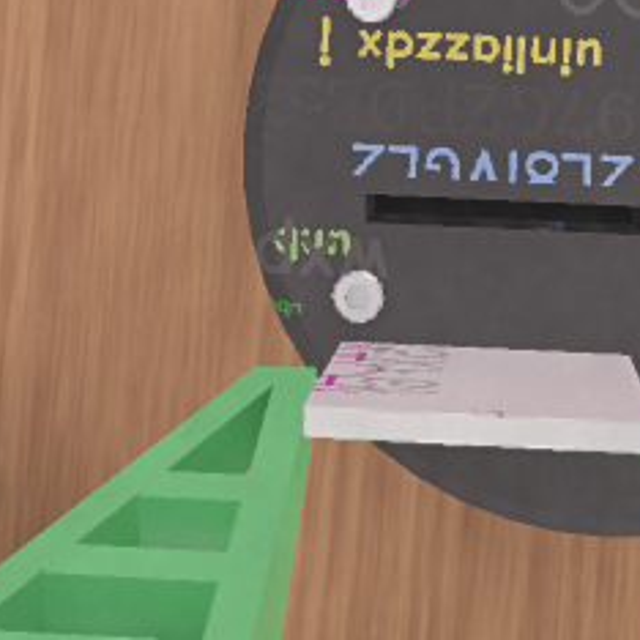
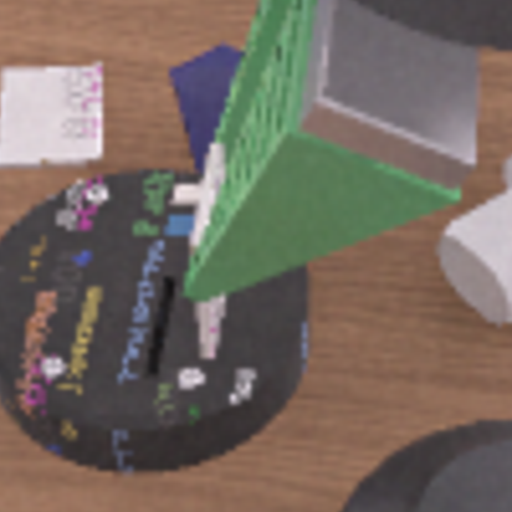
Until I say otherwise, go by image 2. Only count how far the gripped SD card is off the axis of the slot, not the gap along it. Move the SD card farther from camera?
Yes
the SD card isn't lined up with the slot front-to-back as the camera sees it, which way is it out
forward, toward the camera
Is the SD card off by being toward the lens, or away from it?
Toward the lens, 3.8 mm.
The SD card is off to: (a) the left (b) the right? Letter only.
b
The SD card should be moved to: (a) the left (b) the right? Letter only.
a
